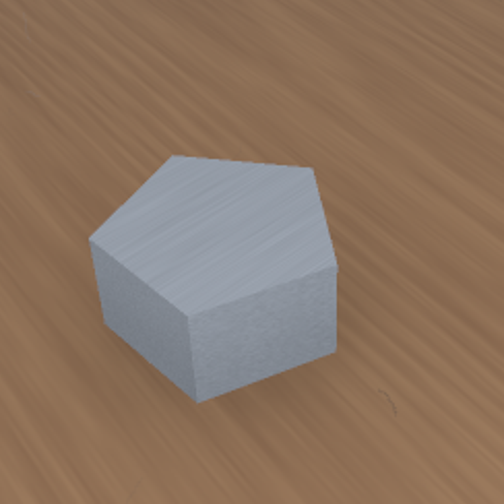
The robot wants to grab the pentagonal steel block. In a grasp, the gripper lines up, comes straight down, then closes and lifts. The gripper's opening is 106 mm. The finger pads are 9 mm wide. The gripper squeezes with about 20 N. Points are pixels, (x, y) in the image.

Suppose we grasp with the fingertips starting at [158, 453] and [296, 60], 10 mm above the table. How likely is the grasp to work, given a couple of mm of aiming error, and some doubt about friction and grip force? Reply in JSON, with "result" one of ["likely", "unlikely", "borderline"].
{"result": "likely"}
